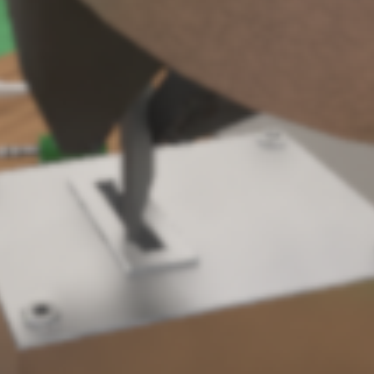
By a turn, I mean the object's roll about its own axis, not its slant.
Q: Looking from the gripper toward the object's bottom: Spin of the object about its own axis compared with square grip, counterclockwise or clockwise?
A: Clockwise
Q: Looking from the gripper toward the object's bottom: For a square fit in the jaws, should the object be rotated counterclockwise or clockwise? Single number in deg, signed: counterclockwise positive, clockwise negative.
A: 31.9
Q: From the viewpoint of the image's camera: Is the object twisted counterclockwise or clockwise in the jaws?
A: Clockwise
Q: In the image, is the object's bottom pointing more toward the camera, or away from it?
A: Away
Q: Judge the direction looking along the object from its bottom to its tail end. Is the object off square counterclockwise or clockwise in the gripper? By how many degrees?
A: Counterclockwise, 31.9°
